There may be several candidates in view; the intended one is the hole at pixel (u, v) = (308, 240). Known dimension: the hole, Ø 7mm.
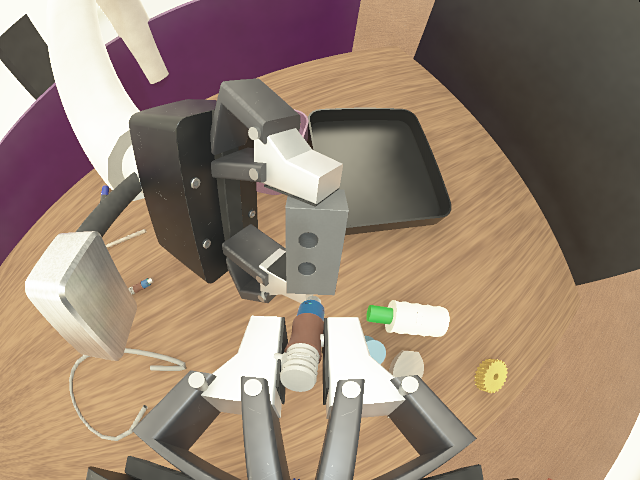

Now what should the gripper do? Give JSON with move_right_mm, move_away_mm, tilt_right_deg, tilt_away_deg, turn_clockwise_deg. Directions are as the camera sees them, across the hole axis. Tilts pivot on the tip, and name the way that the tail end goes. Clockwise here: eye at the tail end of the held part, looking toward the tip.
{"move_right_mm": -2.2, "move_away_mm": -22.8, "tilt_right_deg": 6, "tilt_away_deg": 20, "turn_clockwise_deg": 0}
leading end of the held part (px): (313, 302)
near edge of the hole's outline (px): (308, 232)
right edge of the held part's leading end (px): (321, 303)
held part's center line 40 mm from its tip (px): (297, 379)
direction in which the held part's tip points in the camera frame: [0.10, -0.32, 0.94]
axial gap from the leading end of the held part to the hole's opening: 9.5 mm
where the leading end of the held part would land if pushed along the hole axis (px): (313, 284)
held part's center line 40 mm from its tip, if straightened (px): (312, 403)
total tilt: 21°
